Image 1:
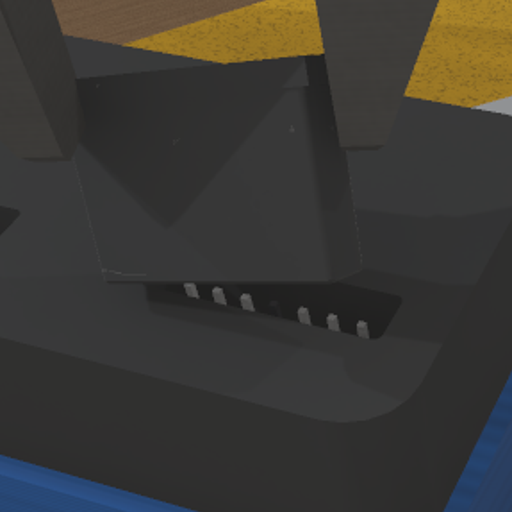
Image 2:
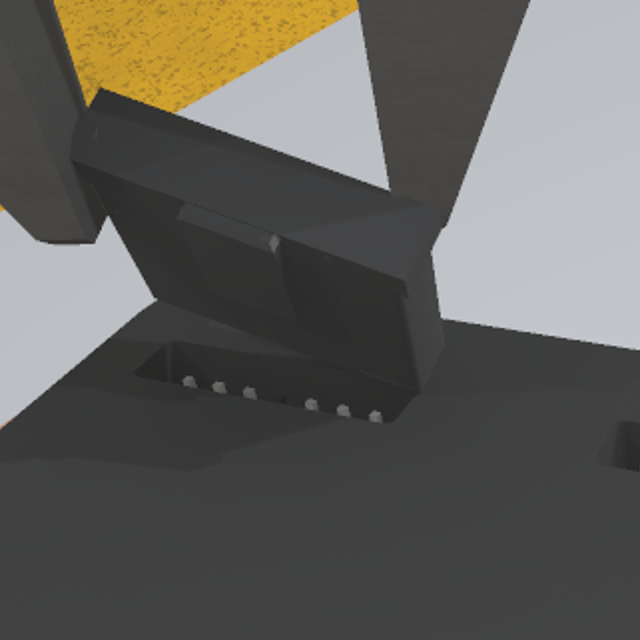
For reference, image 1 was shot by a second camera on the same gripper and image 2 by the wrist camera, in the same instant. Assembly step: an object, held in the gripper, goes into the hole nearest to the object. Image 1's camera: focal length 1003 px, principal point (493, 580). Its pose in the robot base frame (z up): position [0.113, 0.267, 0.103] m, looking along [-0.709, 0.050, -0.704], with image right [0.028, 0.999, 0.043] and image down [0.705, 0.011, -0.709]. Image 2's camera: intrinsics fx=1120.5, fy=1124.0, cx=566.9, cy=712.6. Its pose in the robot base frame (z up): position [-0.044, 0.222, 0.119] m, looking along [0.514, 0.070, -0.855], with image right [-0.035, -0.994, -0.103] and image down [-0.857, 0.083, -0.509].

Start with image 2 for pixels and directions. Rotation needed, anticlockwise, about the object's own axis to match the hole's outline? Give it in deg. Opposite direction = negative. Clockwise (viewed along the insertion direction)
1
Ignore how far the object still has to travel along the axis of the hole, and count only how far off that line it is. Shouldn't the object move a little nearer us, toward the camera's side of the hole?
Yes
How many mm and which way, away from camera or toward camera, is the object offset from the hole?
2.0 mm away from the camera.
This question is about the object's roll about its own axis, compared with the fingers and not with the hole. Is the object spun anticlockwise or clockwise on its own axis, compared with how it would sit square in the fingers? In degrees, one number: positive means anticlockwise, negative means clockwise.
-23
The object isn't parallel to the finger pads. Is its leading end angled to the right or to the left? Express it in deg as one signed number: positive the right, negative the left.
-3
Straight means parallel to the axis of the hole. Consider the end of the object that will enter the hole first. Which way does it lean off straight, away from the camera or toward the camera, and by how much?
Away from the camera, 28°
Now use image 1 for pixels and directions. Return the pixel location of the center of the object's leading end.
(230, 277)
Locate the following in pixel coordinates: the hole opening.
(270, 290)
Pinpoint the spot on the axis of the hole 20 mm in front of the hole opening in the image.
(214, 78)
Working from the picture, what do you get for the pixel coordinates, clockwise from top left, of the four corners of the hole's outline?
(170, 244), (405, 297), (379, 341), (137, 283)
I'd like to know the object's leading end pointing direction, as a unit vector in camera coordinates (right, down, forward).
[0.08, 0.88, 0.46]
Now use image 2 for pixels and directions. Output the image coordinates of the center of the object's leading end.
(298, 320)
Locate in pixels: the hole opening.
(275, 379)
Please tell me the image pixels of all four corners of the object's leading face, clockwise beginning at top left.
(180, 244), (446, 342), (420, 398), (151, 299)
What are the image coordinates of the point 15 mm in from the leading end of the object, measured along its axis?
(254, 195)
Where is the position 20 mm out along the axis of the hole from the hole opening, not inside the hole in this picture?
(210, 125)
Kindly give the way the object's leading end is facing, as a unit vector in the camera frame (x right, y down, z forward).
[-0.03, 0.23, 0.97]
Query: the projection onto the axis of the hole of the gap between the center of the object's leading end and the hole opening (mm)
3.7 mm
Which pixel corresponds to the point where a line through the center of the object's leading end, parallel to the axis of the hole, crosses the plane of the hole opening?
(308, 361)
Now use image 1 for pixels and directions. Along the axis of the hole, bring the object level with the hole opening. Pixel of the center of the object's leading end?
(240, 311)
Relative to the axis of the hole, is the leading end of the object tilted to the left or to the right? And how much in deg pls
Left, 5 degrees
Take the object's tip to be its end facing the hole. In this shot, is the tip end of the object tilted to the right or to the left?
It's tilted to the left.
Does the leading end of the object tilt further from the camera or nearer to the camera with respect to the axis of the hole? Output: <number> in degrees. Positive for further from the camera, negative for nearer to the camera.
-28
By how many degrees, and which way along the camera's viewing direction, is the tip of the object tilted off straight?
28° toward the camera
